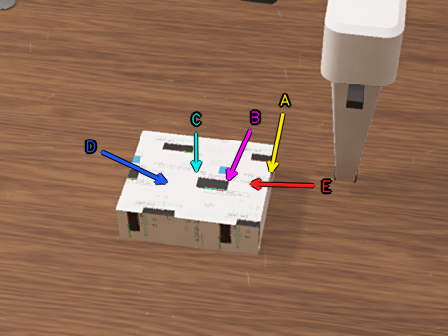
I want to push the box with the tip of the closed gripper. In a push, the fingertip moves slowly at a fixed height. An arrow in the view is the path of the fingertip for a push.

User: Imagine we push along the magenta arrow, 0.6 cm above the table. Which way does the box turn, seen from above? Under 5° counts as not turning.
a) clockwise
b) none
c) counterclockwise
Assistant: a
